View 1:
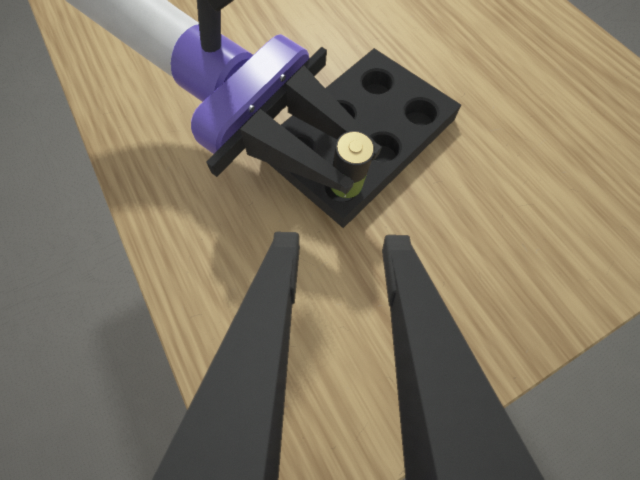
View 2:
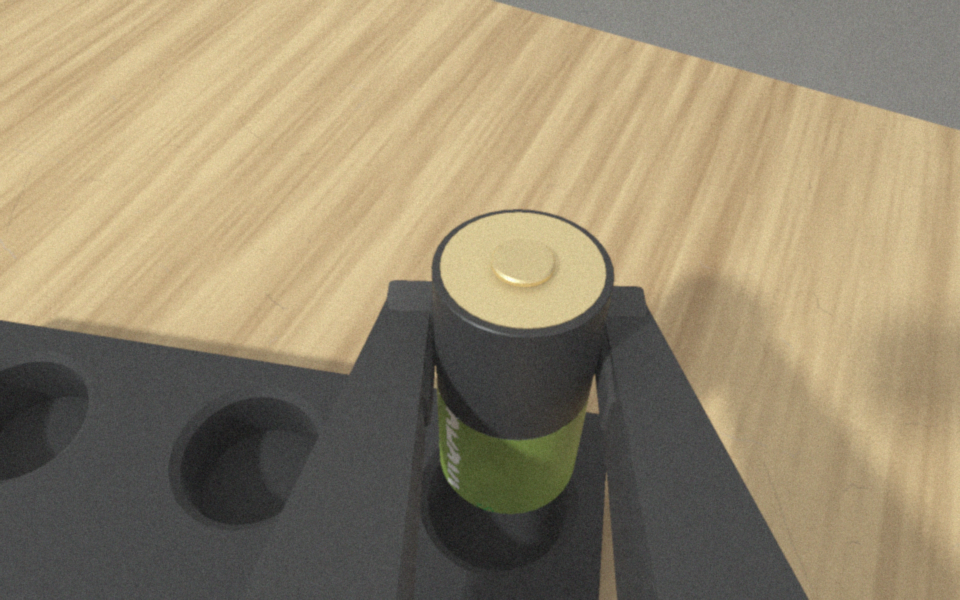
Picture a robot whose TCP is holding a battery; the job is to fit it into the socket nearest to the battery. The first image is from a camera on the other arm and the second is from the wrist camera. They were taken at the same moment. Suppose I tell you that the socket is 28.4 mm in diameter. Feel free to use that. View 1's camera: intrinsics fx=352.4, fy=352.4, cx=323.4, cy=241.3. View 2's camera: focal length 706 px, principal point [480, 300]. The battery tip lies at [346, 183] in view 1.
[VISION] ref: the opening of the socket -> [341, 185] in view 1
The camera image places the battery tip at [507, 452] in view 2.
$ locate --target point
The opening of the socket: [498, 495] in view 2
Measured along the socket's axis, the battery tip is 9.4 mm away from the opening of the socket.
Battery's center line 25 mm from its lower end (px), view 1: [350, 166]
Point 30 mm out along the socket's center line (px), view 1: [342, 164]
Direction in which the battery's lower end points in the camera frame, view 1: [-0.06, 0.31, 0.95]
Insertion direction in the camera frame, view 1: [0.03, 0.36, 0.93]
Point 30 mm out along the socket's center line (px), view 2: [507, 425]
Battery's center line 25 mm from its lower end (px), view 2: [513, 373]
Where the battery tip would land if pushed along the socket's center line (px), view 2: [504, 472]
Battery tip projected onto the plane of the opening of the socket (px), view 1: [345, 189]
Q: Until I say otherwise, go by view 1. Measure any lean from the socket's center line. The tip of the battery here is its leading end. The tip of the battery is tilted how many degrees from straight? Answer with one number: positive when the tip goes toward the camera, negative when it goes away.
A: -3°
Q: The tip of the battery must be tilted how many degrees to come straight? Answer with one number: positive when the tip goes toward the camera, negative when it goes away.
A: +3°
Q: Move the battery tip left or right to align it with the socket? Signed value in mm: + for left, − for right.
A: 3.5
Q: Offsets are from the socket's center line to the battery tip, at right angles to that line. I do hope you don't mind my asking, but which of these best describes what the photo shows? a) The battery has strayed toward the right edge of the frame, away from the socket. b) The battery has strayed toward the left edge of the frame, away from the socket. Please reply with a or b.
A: a
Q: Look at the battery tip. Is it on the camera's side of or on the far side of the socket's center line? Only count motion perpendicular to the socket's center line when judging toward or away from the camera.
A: Camera's side
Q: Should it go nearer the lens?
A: No
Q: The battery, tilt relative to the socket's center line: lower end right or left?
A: Left
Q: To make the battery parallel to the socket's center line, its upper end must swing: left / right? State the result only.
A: Left
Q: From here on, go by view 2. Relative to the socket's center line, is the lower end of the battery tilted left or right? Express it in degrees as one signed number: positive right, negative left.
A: 2
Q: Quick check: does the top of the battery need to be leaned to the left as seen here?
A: No.
